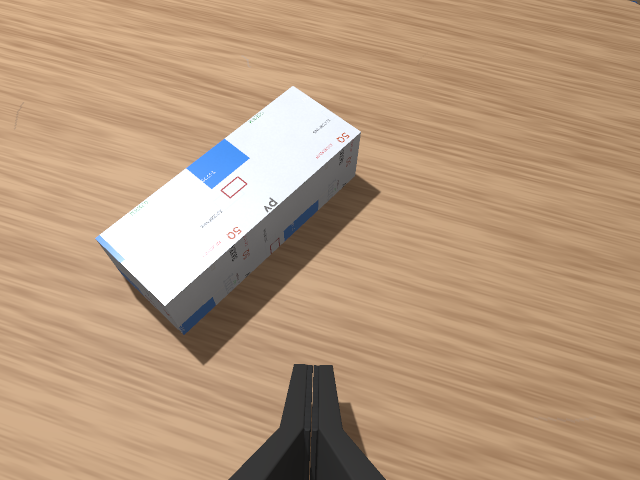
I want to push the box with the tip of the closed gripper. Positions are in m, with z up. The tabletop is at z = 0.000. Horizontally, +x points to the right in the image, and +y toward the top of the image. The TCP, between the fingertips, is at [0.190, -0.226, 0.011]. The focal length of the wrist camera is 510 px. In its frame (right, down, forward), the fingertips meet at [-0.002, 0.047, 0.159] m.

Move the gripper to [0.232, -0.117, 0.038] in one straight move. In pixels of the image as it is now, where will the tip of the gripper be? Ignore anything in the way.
[426, 78]

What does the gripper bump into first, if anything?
Nothing
